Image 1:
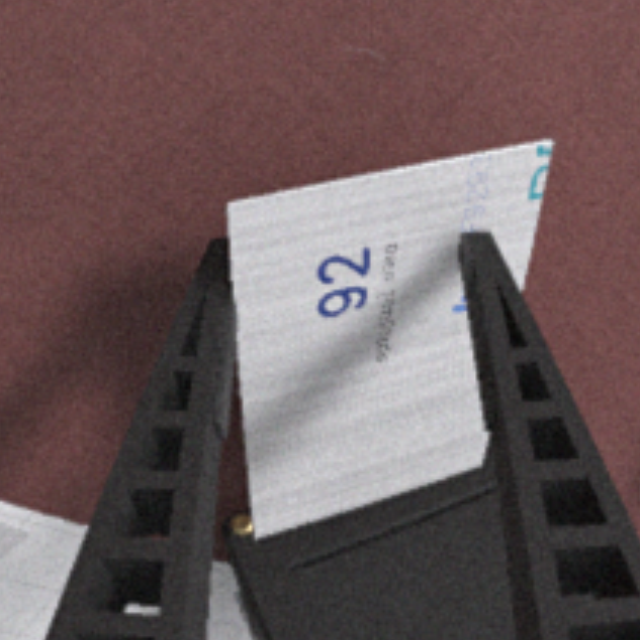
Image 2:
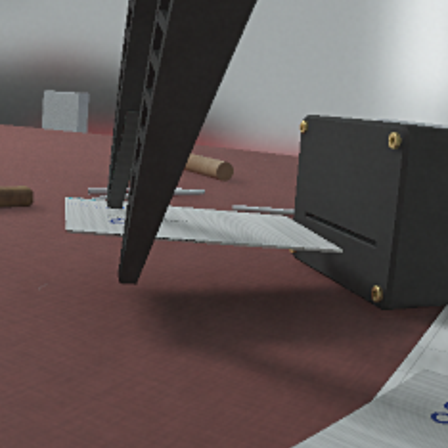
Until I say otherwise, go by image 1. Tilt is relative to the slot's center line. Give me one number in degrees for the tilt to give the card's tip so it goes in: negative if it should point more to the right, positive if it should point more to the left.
-5°

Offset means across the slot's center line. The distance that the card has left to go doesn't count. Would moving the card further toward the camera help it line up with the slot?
No

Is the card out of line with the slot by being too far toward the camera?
Yes

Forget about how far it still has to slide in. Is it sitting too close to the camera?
Yes

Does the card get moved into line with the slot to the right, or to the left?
right

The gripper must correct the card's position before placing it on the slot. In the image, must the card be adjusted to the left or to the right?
To the right

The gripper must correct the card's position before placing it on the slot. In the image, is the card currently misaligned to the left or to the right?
To the left

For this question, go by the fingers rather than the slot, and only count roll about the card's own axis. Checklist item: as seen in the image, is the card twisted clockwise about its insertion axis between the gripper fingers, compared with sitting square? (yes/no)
No

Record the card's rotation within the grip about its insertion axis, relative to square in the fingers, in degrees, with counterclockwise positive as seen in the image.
+22°
